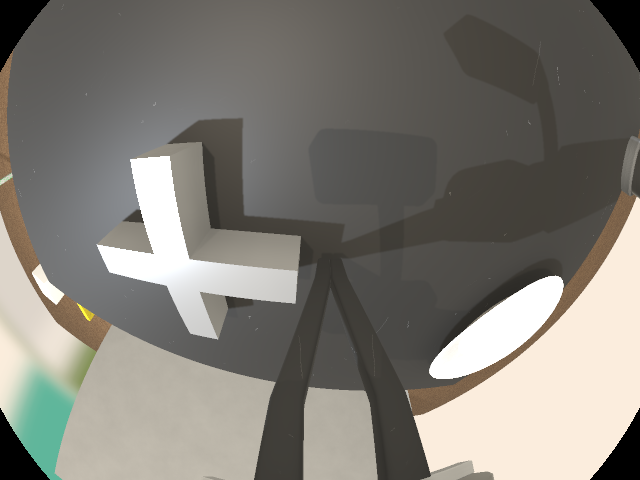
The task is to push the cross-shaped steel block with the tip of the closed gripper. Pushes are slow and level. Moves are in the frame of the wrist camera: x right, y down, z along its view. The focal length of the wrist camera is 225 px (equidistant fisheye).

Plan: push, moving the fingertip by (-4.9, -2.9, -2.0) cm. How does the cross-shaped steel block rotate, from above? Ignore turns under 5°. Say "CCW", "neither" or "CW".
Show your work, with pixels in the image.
The push goes from (329, 265) to (239, 214).
In the image, it goes mostly left.
The center of mass is at (187, 257). Projected to the push's height, it's at (191, 251).
The push's line passes above the center of mass.
Pushing left, above the center of mass, turns it counterclockwise.
Answer: CCW

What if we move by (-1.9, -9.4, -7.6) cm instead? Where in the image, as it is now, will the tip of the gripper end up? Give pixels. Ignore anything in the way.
(286, 35)
